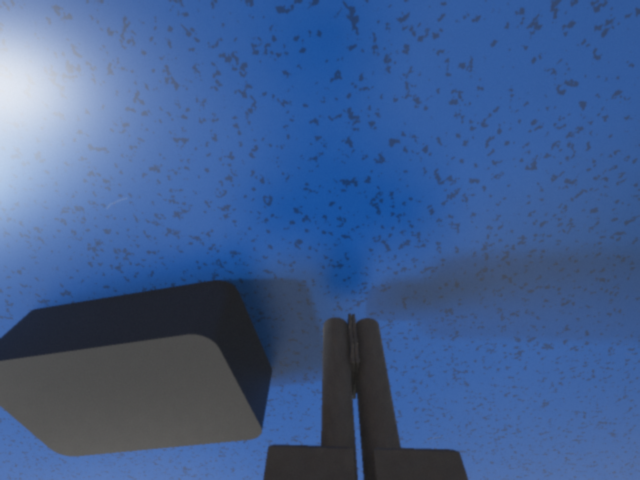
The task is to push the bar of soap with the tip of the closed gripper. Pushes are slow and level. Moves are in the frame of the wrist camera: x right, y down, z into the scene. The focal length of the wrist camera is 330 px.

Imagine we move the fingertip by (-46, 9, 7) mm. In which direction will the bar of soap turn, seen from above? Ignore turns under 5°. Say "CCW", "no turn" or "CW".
no turn

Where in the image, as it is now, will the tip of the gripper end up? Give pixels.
(215, 352)
